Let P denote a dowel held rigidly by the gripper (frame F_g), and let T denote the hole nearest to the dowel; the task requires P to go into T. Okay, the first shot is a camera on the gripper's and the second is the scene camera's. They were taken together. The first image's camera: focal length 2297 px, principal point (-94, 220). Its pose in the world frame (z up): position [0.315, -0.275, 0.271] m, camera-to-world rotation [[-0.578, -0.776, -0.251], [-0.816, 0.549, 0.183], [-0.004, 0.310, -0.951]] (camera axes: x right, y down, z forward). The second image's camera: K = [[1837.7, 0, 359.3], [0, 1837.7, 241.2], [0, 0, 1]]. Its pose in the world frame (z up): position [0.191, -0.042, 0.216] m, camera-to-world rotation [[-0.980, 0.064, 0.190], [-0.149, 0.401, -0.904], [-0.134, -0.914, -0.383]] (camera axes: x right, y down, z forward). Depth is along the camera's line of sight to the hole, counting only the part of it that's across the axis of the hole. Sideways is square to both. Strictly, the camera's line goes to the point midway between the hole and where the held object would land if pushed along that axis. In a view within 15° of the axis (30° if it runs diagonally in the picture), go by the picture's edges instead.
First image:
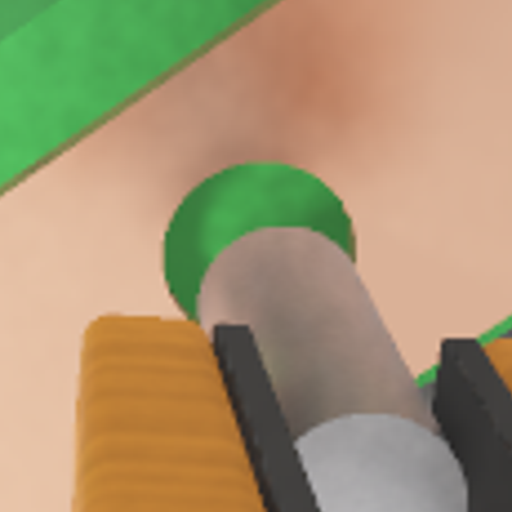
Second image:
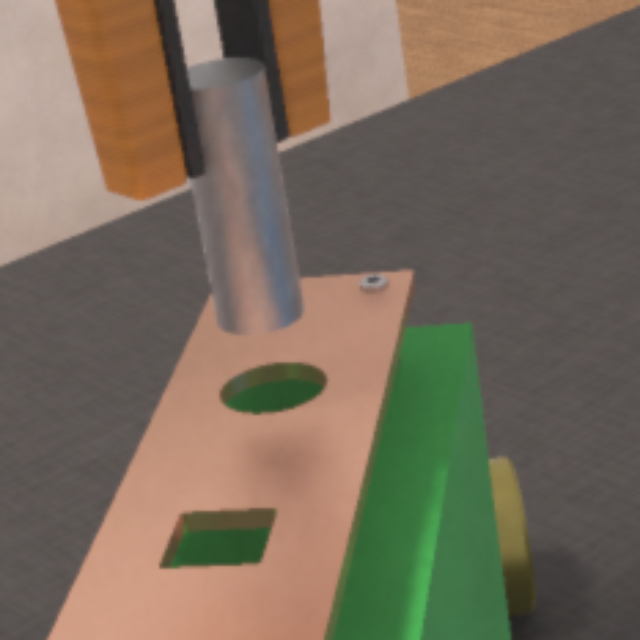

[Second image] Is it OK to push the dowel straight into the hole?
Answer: Yes. It's lined up and straight, so slide it straight in.
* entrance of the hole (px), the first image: (259, 254)
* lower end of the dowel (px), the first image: (280, 303)
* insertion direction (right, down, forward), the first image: [0.00, -0.31, 0.95]
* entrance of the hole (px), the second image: (273, 387)
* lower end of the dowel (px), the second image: (260, 315)
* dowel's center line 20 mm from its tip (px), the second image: (236, 179)
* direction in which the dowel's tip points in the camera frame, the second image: [0.14, 0.91, 0.39]
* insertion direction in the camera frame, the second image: [0.13, 0.91, 0.38]
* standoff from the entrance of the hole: 11.2 mm
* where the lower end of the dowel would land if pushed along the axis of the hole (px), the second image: (273, 387)
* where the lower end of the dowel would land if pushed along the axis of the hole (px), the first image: (258, 254)
